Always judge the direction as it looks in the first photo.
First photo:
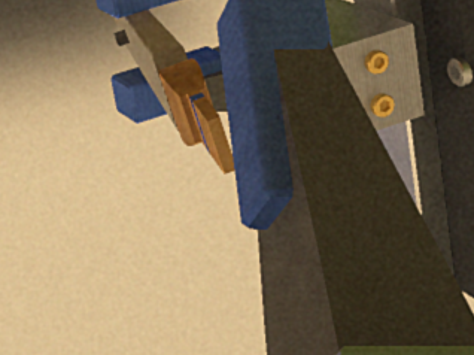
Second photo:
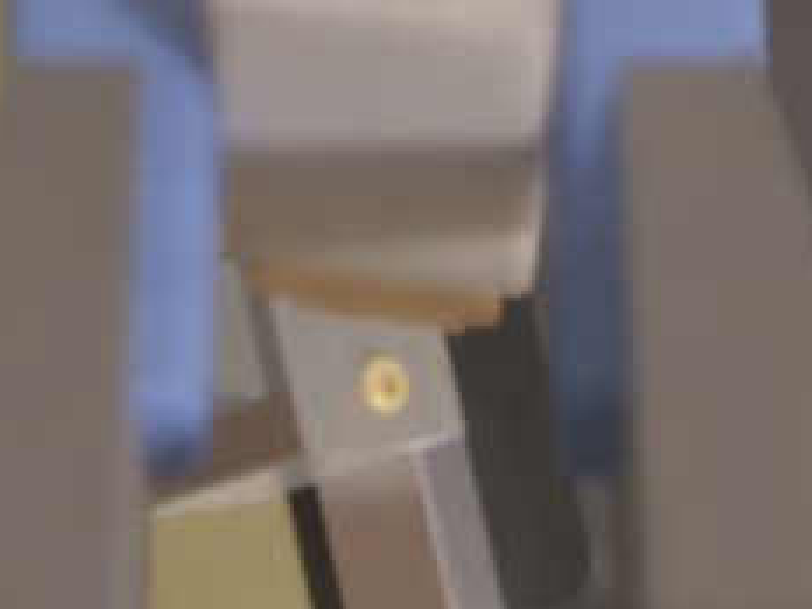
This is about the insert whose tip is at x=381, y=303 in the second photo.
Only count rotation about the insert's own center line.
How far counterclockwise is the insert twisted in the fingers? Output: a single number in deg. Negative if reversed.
8
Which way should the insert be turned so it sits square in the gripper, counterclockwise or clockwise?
clockwise
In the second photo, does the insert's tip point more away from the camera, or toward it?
away
